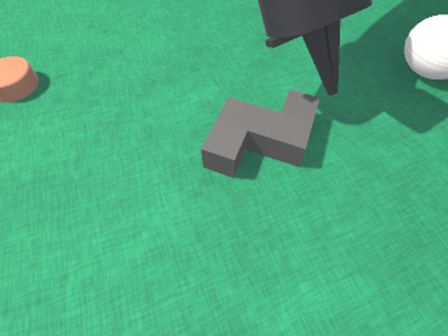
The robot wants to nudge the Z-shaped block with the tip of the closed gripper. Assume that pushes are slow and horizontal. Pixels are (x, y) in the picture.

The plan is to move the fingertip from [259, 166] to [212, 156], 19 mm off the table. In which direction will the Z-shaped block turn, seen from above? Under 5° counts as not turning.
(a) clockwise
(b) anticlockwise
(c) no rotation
a
